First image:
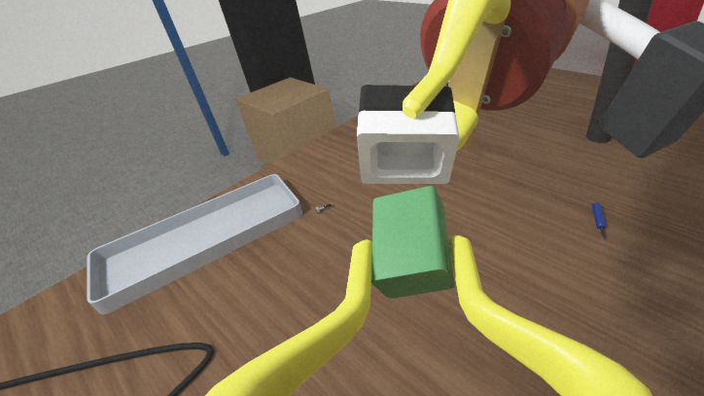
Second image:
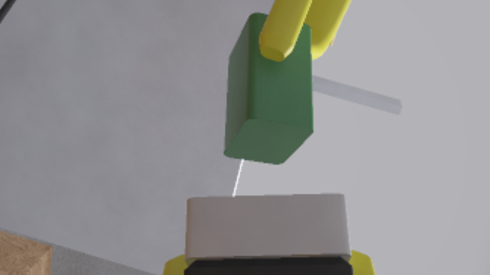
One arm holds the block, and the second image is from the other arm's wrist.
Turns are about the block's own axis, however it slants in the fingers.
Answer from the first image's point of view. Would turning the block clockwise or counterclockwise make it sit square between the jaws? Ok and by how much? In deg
Clockwise, 16 degrees
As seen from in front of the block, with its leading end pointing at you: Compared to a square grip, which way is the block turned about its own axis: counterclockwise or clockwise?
Clockwise
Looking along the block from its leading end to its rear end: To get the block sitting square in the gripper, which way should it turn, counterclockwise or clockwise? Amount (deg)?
Counterclockwise, 16 degrees
